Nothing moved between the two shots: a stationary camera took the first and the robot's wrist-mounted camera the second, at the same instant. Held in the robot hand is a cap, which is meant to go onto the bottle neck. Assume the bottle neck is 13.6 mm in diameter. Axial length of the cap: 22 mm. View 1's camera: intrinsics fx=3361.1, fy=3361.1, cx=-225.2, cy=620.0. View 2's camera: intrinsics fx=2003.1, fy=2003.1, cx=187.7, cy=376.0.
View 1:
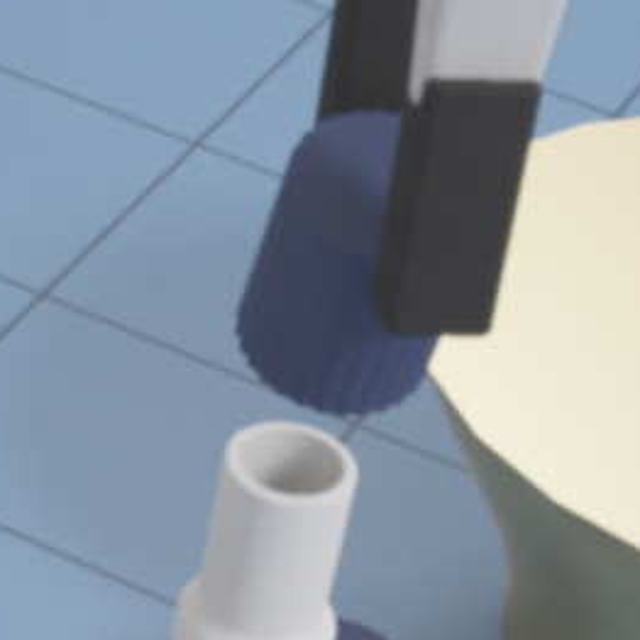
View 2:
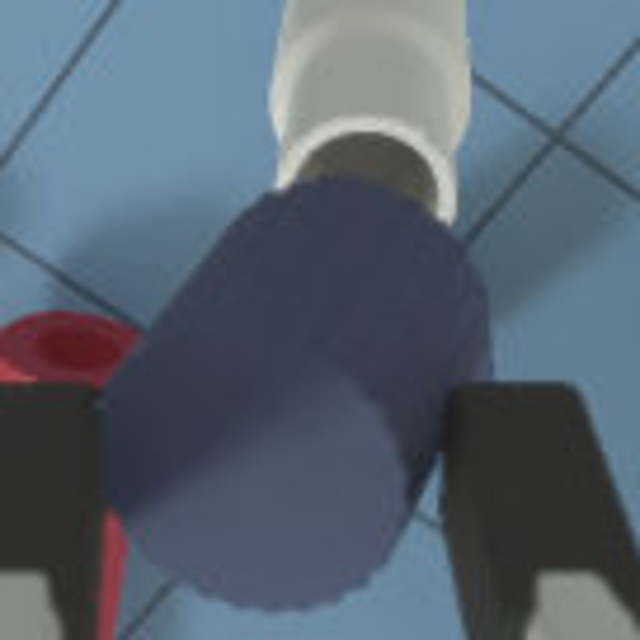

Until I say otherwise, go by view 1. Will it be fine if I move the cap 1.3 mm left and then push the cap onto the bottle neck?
No. Swing the cap's tail end 5.5 degrees left and 12.9 degrees away from the camera, pivoting on its leading end. Then make that move, and push it straight on.
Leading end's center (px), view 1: (332, 338)
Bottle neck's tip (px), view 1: (291, 461)
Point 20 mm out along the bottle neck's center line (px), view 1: (326, 303)
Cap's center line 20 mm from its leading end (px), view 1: (384, 203)
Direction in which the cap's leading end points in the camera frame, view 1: [-0.11, 0.57, 0.82]
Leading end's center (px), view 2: (347, 309)
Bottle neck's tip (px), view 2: (364, 200)
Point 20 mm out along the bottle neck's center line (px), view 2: (358, 318)
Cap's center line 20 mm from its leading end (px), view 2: (256, 455)
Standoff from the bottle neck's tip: 16.3 mm
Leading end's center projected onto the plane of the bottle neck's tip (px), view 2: (353, 214)
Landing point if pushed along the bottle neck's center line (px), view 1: (303, 467)
